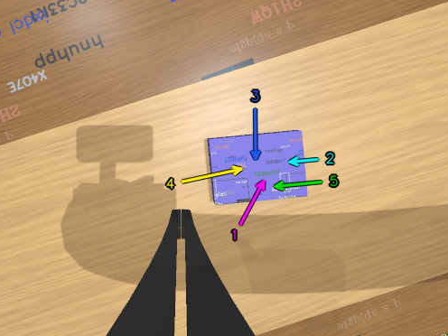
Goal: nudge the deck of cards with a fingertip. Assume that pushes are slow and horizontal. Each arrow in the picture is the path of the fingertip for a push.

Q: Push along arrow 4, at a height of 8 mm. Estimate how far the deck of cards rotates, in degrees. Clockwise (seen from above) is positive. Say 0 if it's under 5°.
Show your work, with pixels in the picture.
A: The push goes from [182, 181] to [240, 169].
In the picture, it goes mostly right.
The center of mass is at [255, 166].
The push's line passes through the center of mass.
Pushing right, through the center of mass, slides it with almost no turn.
Answer: 0
